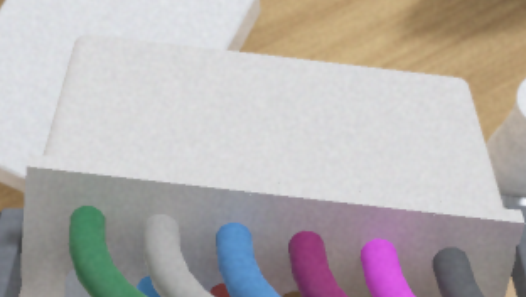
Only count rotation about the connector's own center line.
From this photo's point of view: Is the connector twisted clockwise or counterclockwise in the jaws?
Clockwise
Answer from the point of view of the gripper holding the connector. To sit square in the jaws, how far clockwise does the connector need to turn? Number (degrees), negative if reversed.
-8
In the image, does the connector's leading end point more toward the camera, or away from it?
Away
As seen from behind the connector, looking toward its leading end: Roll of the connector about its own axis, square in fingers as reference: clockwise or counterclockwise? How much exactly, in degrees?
8° clockwise
